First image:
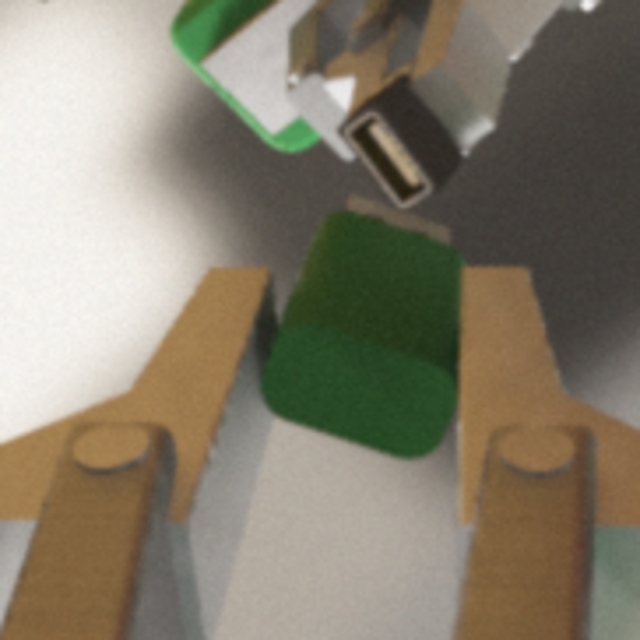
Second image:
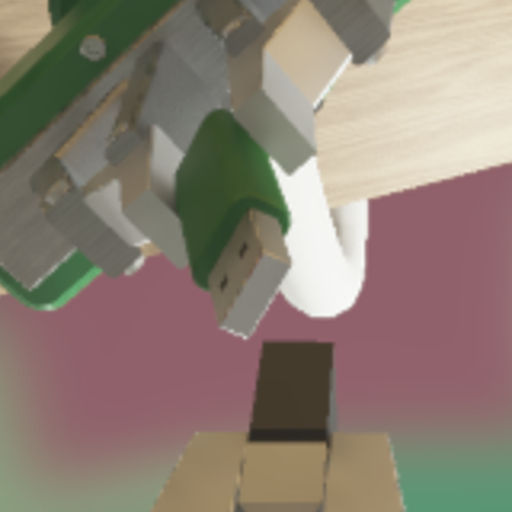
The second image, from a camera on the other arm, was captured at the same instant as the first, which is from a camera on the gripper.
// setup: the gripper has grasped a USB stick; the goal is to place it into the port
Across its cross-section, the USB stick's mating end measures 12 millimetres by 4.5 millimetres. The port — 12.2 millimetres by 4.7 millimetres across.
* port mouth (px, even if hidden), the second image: (302, 396)
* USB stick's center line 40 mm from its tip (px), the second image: (216, 160)
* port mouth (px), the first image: (388, 160)
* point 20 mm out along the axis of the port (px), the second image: (313, 287)
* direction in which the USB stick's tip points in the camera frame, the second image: [0.23, 0.61, -0.76]
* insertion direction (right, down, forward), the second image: [-0.02, 0.67, -0.74]
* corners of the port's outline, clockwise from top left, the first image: (347, 132), (373, 114), (428, 188), (402, 205)
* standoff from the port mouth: 23.3 mm
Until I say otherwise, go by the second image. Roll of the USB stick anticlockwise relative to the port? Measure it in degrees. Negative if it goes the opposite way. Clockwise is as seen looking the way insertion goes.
33
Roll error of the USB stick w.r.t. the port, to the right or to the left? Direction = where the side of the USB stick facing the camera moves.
right
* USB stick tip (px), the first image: (394, 228)
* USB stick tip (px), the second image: (255, 296)
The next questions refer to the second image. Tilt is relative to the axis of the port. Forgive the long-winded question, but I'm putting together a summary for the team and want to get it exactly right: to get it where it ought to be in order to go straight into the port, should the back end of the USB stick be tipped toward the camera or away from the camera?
Toward
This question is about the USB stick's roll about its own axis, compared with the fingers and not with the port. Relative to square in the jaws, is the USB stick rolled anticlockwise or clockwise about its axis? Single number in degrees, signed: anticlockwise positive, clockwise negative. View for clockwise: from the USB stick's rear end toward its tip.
-20
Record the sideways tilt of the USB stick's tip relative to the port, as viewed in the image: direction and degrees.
Right, 14°
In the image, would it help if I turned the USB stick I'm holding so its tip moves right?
No
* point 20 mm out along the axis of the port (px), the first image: (336, 221)
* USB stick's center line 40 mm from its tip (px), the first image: (360, 389)
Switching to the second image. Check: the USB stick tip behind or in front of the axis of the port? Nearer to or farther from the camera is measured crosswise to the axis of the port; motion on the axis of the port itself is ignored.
behind
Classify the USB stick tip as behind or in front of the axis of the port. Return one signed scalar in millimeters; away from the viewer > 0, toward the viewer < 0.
5.0
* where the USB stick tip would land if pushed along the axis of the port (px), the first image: (448, 154)
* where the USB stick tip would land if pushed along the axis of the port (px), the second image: (234, 422)
